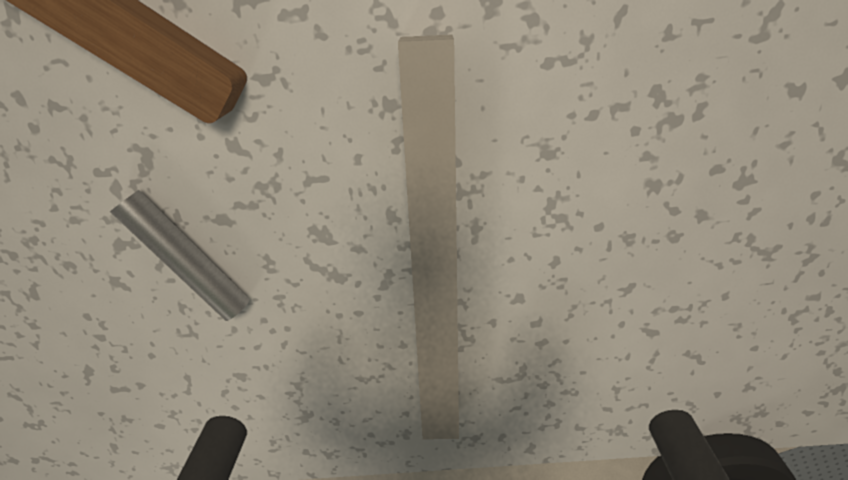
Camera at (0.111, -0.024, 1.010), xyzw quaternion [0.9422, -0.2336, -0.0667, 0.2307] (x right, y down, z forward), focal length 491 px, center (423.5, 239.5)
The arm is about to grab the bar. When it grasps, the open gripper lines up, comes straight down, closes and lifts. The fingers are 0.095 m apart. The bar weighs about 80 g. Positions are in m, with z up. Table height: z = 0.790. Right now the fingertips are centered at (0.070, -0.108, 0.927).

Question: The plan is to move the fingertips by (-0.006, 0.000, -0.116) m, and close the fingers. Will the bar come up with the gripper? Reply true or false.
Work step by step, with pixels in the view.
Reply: Open fingertips: (322, 226) and (535, 220)
Their height above the table: 0.021 m
Way in: clear.
Between the pads: nothing. They close 0.002 m short of it.
Answer: false
